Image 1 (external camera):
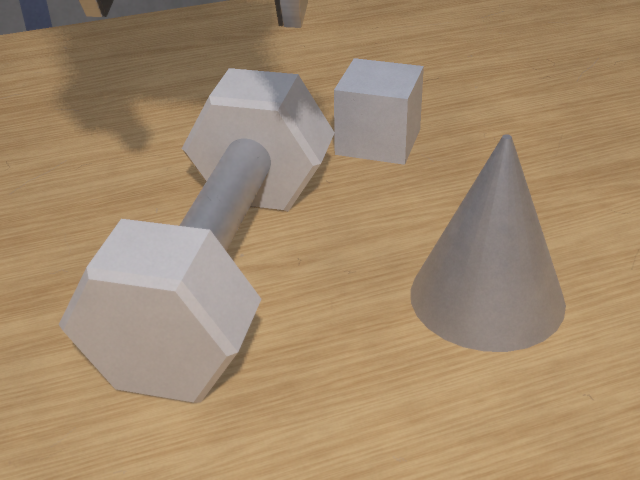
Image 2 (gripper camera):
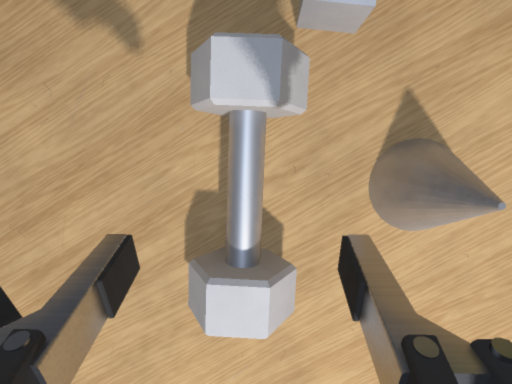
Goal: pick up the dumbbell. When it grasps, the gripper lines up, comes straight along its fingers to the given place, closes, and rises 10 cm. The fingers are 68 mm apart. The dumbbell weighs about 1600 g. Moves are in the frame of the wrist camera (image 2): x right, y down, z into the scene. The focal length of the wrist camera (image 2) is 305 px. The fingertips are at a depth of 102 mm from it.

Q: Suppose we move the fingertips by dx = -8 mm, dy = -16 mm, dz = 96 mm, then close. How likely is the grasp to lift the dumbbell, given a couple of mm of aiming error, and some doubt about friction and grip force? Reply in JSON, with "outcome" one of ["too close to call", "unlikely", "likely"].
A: {"outcome": "too close to call"}
